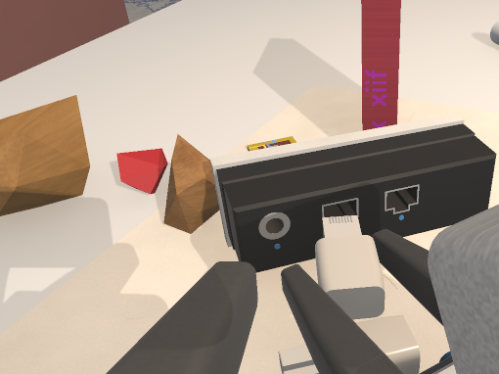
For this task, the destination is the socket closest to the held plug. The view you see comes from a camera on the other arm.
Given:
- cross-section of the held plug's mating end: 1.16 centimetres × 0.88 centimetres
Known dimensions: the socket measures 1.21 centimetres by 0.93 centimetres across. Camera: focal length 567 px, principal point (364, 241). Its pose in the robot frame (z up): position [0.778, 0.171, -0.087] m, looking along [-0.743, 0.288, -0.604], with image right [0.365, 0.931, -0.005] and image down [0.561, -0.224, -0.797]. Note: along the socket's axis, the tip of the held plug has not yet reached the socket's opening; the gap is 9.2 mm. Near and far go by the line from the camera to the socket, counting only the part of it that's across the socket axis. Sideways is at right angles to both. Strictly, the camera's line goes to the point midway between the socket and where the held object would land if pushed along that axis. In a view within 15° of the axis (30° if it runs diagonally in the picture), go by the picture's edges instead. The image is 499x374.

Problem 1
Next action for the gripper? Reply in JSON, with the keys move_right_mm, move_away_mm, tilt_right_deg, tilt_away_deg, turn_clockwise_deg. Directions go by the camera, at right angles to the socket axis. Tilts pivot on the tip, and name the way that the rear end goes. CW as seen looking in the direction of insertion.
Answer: {"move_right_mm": 2.5, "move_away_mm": 2.7, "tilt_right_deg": 12, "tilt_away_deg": 6, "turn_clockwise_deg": -1}

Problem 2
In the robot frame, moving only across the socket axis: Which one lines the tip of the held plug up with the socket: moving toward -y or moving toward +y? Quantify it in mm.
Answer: +y, 3 mm

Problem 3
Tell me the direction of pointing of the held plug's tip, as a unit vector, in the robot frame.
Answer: [-0.97, 0.24, -0.01]

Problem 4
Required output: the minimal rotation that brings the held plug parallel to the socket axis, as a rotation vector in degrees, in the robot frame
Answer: [0, 1, 14]
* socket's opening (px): (340, 211)
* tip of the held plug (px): (340, 224)
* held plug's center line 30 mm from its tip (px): (350, 282)
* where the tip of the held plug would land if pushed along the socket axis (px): (331, 209)
